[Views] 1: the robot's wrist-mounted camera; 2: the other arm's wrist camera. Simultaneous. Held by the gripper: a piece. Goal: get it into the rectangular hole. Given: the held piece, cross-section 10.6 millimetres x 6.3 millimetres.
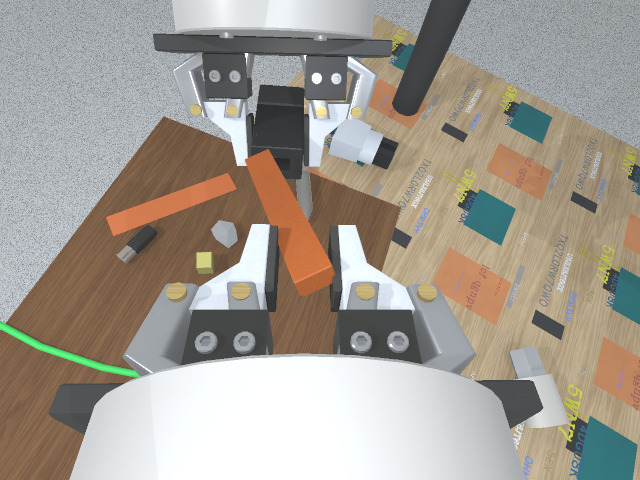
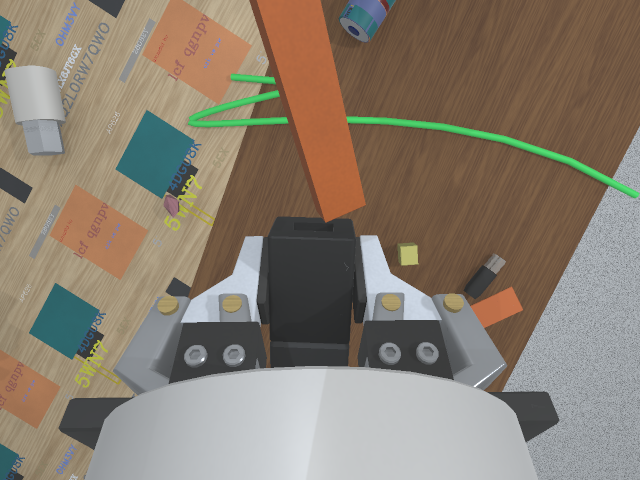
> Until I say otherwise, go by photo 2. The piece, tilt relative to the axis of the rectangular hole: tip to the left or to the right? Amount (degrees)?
16° right
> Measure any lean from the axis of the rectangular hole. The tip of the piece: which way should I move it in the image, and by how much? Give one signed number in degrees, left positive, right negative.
16°
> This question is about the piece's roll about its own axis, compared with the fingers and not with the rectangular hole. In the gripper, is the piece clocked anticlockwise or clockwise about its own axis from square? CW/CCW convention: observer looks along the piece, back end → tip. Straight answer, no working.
anticlockwise
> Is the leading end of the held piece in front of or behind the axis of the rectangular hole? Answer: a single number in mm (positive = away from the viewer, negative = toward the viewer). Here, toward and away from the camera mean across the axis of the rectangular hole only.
-7.8
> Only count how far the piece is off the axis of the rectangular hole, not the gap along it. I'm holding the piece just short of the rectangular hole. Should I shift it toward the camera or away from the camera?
I should shift it away from the camera.
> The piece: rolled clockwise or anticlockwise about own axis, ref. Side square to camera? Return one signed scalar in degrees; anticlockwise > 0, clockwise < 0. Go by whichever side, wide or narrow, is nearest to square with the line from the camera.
15
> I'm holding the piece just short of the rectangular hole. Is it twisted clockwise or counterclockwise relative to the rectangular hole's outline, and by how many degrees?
Counterclockwise, 20 degrees.
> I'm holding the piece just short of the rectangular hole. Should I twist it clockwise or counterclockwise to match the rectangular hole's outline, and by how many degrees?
Clockwise, 20 degrees.
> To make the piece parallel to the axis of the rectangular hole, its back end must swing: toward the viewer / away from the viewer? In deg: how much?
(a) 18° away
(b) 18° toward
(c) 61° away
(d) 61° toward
a
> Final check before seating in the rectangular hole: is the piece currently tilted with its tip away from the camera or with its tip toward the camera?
It is tilted with its tip 18° away from the camera.
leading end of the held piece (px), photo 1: (259, 160)
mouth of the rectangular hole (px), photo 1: (277, 163)
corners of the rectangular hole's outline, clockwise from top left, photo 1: (264, 157), (289, 158), (289, 170), (264, 169)
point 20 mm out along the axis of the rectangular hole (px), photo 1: (274, 197)
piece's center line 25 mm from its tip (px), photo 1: (272, 189)
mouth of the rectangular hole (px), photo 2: (313, 226)
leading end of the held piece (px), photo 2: (340, 209)
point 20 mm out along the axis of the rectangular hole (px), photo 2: (314, 150)
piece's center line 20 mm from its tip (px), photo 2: (319, 131)
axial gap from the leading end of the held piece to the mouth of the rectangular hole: 7.3 mm
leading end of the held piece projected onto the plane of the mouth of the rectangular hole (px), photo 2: (339, 237)
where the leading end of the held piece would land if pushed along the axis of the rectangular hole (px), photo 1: (260, 148)
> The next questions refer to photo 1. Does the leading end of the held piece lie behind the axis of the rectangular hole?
no
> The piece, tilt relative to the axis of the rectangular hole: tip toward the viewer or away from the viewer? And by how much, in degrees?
19° away
